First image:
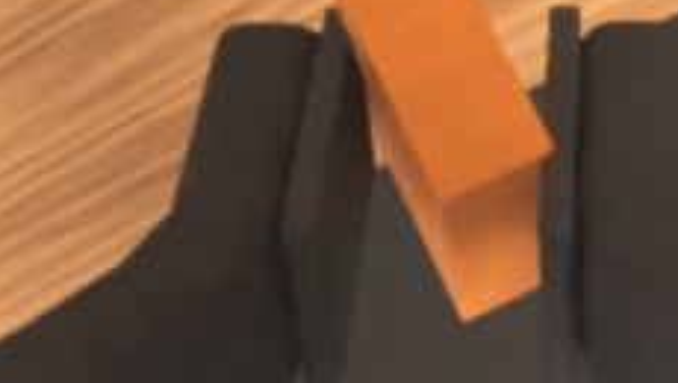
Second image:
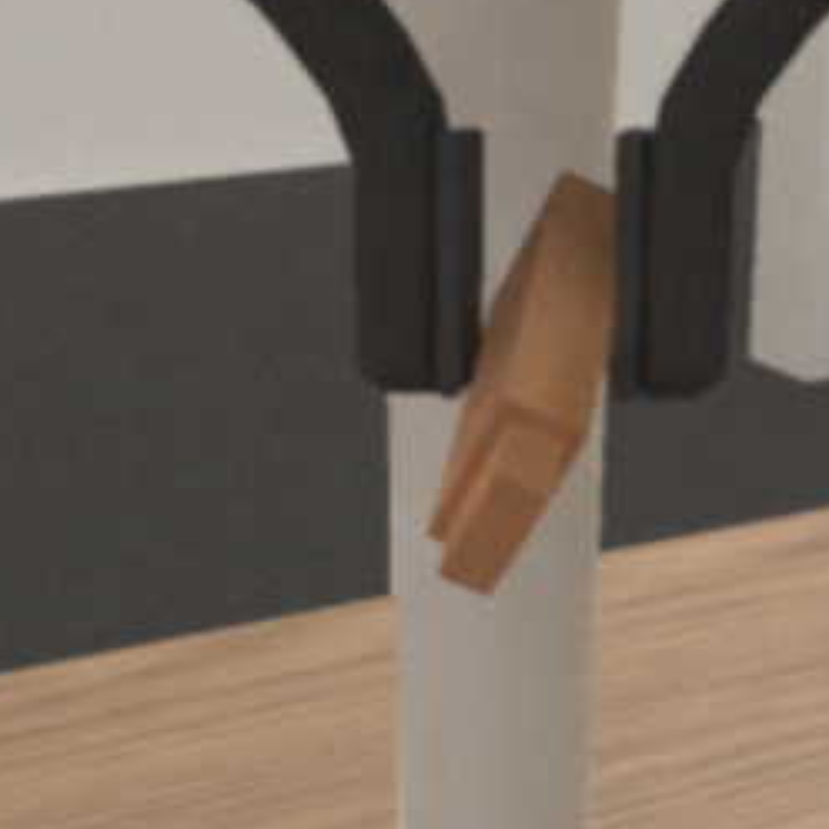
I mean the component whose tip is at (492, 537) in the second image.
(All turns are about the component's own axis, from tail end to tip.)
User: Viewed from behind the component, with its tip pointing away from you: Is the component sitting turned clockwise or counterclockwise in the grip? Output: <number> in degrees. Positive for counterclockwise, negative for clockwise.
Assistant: +26
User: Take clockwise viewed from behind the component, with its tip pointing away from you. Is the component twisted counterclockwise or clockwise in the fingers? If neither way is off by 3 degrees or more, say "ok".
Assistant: Counterclockwise
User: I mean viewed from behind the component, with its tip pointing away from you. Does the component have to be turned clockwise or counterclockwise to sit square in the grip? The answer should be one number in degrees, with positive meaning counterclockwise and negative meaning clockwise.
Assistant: -26
